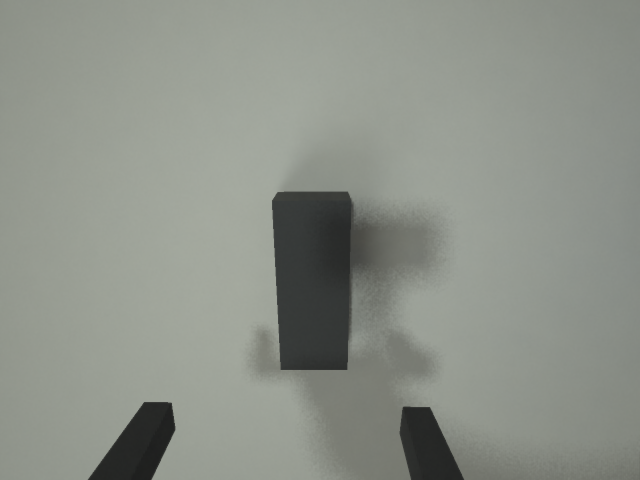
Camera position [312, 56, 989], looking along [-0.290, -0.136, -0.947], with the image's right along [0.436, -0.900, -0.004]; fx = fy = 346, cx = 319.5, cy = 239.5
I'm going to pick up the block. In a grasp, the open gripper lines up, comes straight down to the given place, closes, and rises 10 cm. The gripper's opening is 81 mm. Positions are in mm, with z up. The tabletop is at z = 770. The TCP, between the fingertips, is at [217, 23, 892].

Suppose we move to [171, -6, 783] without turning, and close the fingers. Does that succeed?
Yes.

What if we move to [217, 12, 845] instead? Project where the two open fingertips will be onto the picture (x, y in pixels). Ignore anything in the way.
[234, 346] and [399, 349]

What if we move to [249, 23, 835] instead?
[242, 274] and [409, 277]
